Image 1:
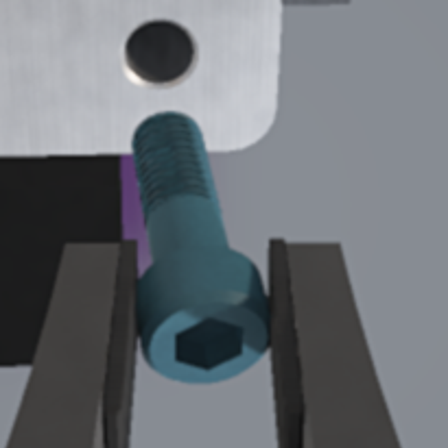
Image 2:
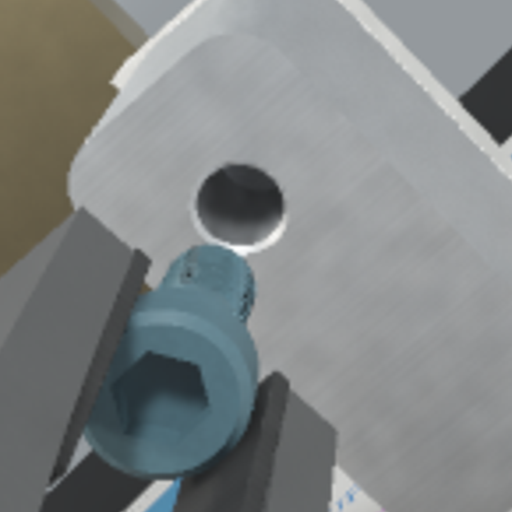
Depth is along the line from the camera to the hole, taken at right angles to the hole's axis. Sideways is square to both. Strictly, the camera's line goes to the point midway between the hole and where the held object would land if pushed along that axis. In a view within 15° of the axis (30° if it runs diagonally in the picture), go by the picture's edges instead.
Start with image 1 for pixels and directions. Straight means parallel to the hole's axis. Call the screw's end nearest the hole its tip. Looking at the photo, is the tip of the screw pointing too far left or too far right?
It's pointing too far left.

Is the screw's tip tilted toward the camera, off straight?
Yes.

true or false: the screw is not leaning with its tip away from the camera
true
